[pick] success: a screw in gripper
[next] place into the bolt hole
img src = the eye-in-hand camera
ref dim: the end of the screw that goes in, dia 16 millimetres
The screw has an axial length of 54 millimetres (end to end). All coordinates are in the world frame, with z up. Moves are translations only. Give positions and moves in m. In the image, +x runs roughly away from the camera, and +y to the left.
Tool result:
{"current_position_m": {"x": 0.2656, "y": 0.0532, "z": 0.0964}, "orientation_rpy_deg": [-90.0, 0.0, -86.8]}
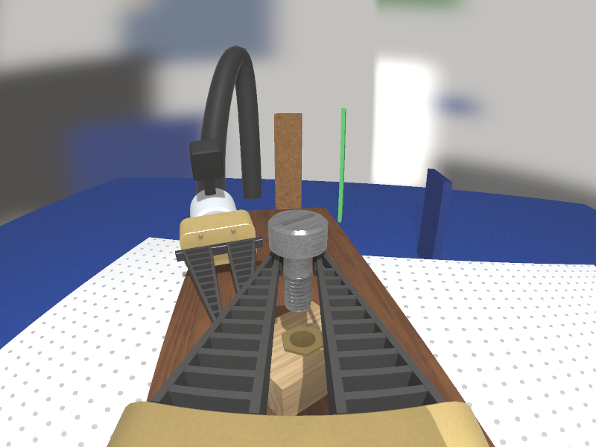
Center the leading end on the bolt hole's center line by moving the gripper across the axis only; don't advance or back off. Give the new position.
{"x": 0.2669, "y": 0.0503, "z": 0.0964}

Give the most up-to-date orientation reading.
[-90.0, 0.0, -86.8]

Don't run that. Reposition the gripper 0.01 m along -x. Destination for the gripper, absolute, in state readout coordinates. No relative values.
{"x": 0.2556, "y": 0.0532, "z": 0.0964}
